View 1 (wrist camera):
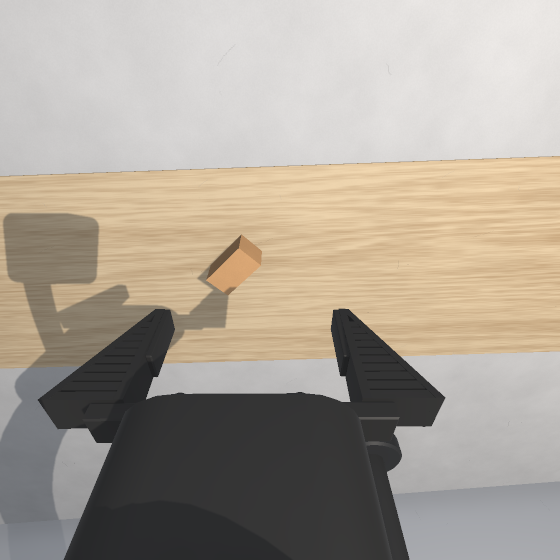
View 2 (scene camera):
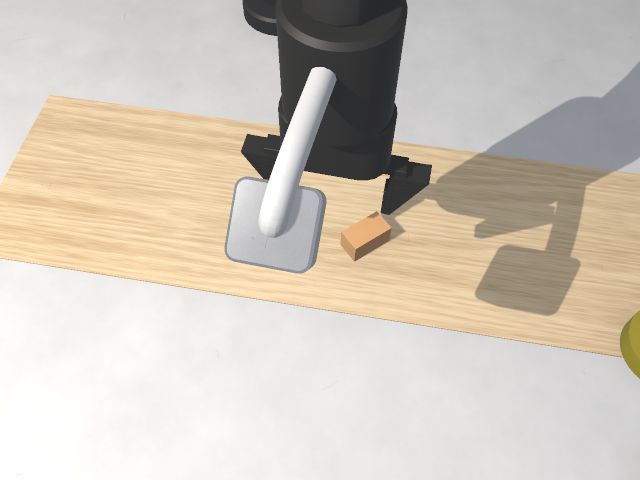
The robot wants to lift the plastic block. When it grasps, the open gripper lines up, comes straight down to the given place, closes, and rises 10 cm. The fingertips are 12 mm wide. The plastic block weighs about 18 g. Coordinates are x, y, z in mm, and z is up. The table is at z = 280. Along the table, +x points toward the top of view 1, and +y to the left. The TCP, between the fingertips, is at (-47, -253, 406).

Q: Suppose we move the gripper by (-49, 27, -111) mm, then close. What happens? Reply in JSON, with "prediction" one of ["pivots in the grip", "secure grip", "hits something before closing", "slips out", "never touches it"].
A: {"prediction": "secure grip"}

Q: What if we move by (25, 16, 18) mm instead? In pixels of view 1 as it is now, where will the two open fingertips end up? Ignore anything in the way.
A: (99, 301) and (299, 301)

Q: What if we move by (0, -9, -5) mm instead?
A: (195, 311) and (349, 311)

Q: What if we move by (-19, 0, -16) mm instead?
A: (187, 327) and (323, 327)

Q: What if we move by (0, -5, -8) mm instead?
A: (189, 308) and (341, 308)

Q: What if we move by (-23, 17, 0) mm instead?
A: (146, 355) and (292, 354)

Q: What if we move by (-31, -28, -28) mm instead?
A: (246, 326) and (369, 326)
